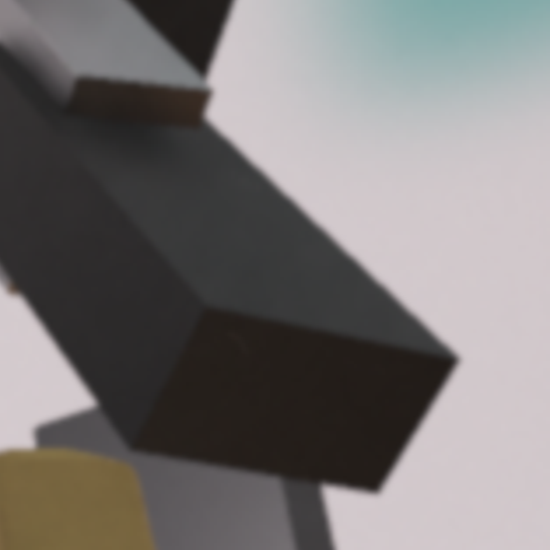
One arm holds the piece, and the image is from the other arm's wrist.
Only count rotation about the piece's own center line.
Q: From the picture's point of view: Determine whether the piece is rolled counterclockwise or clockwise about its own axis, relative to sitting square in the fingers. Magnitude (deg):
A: Clockwise, 7 degrees
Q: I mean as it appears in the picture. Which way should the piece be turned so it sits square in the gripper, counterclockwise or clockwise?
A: Counterclockwise
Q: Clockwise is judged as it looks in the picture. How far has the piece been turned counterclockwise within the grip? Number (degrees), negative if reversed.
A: -7
